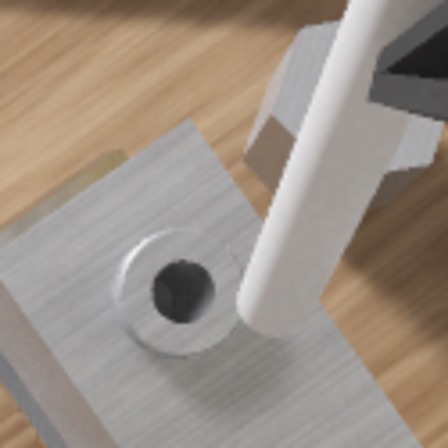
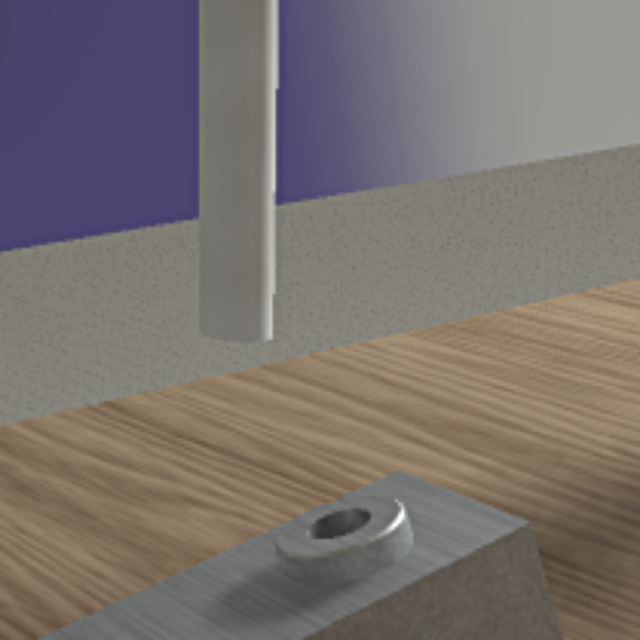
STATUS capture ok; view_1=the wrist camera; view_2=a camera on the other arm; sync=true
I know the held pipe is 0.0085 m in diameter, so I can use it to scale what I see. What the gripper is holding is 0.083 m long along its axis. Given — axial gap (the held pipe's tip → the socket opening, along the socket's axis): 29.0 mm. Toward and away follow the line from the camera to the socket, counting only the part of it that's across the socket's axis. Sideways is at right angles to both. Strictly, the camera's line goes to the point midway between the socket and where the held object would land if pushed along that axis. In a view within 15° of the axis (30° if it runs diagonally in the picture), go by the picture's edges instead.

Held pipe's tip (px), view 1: (274,303)
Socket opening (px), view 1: (183,292)
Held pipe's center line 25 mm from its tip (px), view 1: (315,211)
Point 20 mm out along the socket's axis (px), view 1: (222,281)
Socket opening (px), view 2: (339,523)
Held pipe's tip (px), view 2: (236,333)
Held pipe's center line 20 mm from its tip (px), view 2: (237,166)
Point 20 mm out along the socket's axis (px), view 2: (290,385)
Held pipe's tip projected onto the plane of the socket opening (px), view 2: (311,541)
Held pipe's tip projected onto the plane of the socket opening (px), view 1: (211,315)

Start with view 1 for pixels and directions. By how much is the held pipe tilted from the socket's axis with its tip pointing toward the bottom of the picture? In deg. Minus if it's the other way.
18

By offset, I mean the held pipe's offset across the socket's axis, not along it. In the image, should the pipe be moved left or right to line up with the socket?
Left

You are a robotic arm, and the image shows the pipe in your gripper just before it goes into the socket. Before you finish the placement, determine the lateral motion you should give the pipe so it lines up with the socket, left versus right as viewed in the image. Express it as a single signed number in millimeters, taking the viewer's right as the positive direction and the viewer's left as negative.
-4 mm

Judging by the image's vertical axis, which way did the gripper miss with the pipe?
Down

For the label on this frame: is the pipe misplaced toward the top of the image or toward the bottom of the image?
Bottom
